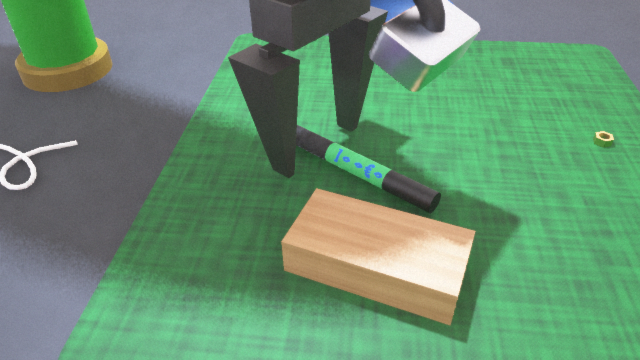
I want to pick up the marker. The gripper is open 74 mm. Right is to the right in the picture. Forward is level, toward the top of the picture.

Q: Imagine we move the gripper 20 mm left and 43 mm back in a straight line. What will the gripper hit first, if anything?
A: The marker
